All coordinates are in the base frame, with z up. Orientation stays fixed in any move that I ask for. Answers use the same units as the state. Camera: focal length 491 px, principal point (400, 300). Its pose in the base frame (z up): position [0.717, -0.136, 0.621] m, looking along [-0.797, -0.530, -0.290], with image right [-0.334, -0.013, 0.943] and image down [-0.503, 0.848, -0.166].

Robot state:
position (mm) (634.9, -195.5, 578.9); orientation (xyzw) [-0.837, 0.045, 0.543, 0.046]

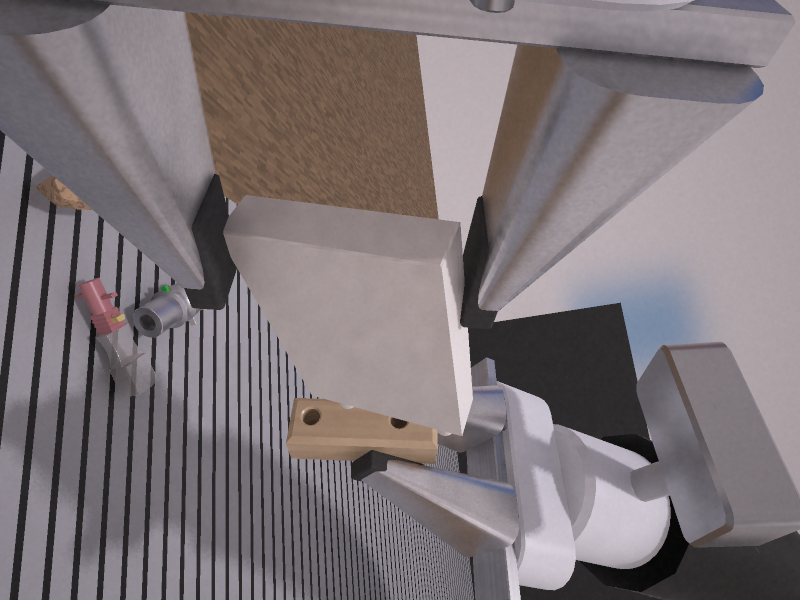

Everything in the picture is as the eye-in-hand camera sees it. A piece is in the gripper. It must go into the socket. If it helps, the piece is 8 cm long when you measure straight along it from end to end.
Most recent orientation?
[-0.837, 0.045, 0.543, 0.046]
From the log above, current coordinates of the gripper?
(634.9, -195.5, 578.9)
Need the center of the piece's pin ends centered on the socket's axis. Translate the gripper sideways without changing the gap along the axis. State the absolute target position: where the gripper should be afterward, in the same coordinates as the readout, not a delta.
(638.9, -206.8, 564.5)
